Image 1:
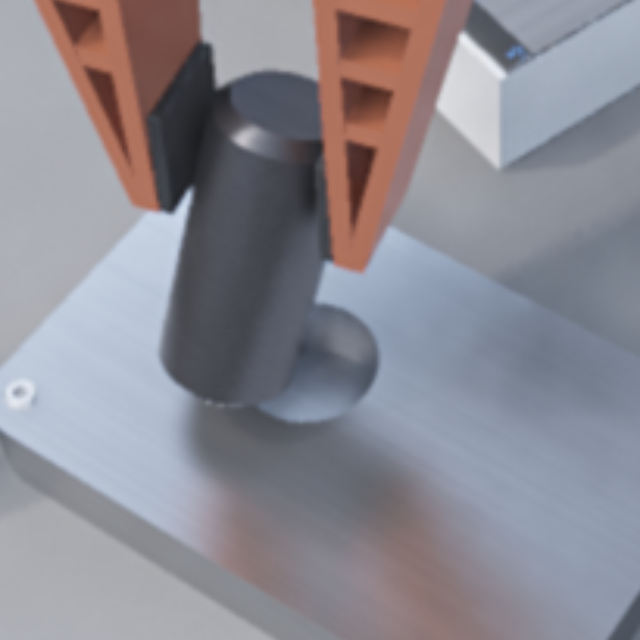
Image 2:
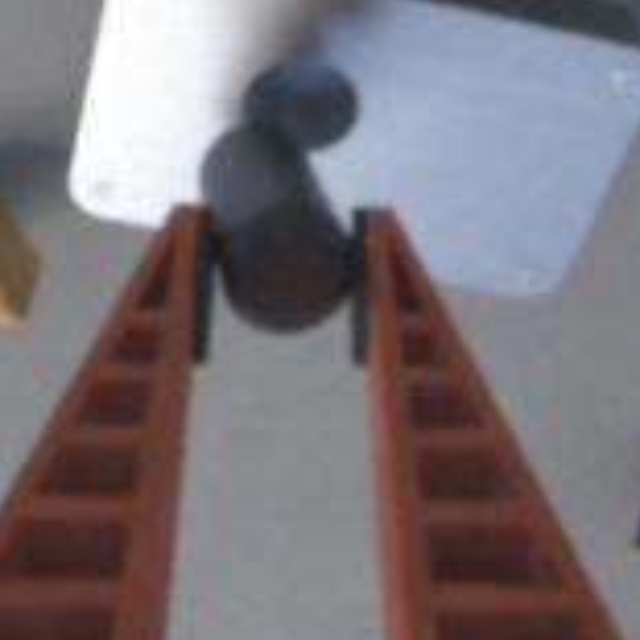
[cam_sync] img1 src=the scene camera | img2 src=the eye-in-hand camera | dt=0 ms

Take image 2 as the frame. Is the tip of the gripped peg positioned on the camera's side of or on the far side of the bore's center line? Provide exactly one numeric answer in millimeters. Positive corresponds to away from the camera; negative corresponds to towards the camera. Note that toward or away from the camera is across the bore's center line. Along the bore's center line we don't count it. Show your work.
Image 2: leading end at (252, 172), bore at (300, 107)
Image 1: leading end at (224, 369), bore at (307, 360)
Let g be the gap along the axis, d the offset away from image 2's camera, and s the offset to the right in image 2
s ≈ -7.7 mm
In image 2 it looks 10.7 mm out along the axis: 0.6 g + 0.8 d + 0.03 s = 10.7
In image 1 it looks 0.4 mm out along the axis: 0.55 g - 0.72 d - 0.42 s = 0.4
Solving: g = 6.4 mm, d = 8.8 mm
Final answer: 8.8

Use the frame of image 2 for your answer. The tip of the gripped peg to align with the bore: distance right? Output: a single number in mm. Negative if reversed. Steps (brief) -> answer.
Leading end at (252, 172), bore at (300, 107)
Gap along the axis ≈ 6.4 mm
Pushed straight in, it lands at (253, 148)
Its miss has a component of 45.7 px left
Scale that way ≈ 5.97 px/mm
Offset = 45.7 / 5.97 = 7.7 mm
Final answer: 7.7

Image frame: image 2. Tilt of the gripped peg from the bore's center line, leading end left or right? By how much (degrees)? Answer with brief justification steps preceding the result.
Leading end at (252, 172)
30 mm back along its center line: (277, 239)
If it were straight, that would be at (244, 307)
The difference has a component of 31.0 px right
At about 7.03 px/mm, that's 31.0 / 7.03 = 4.4 mm
Its tail end leans asin(4.4 / 30) = 8° that way, so its leading end points left
Final answer: left, 8 deg

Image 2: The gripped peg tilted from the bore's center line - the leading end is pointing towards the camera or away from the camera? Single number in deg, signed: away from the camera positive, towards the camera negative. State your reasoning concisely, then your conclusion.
Leading end at (252, 172)
30 mm back along its center line: (277, 239)
If it were straight, that would be at (244, 307)
The difference has a component of 56.7 px towards the camera
At about 5.2 px/mm, that's 56.7 / 5.2 = 10.9 mm
Its tail end leans asin(10.9 / 30) = 21° that way, so its leading end points away from the camera
Final answer: 21
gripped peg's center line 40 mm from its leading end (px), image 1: (285, 122)
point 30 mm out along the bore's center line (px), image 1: (289, 228)
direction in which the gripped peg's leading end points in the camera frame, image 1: [-0.25, 0.75, 0.61]
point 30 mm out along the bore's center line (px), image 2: (300, 232)
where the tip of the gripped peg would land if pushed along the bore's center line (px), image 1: (229, 394)
